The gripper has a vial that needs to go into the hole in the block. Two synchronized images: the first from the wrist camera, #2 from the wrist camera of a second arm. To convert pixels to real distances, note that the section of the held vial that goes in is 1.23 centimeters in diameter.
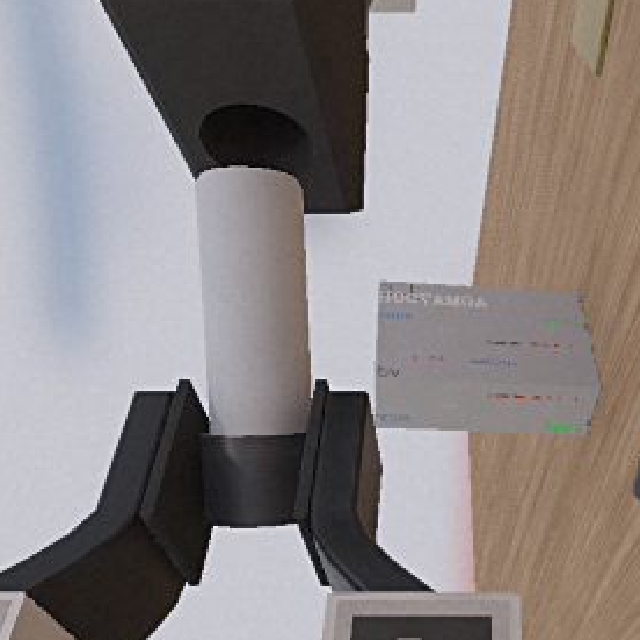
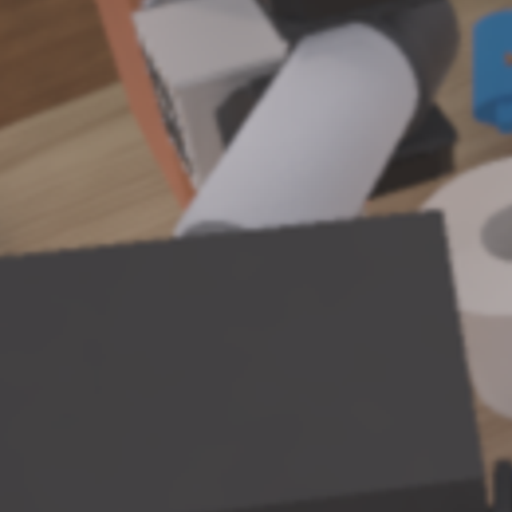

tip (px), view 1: (249, 179)
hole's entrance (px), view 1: (258, 145)
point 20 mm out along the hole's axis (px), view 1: (245, 289)
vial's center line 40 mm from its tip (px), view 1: (267, 511)
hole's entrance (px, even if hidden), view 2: (260, 323)
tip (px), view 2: (238, 274)
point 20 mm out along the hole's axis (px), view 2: (255, 174)
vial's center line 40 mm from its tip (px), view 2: (389, 26)
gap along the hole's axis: 6.3 mm
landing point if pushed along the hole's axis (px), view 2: (239, 324)
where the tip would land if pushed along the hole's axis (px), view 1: (253, 135)

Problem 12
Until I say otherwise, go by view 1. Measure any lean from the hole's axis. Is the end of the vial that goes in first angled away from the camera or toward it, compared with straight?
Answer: toward

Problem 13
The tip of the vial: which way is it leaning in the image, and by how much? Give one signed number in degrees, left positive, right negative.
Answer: 8°

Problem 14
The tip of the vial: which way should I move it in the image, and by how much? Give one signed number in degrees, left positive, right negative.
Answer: -8°

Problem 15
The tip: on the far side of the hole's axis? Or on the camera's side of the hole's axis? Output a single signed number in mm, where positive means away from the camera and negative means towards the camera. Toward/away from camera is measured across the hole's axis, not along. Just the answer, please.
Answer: -1.6

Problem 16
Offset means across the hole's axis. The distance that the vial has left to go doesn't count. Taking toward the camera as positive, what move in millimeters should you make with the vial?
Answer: -1.6 mm
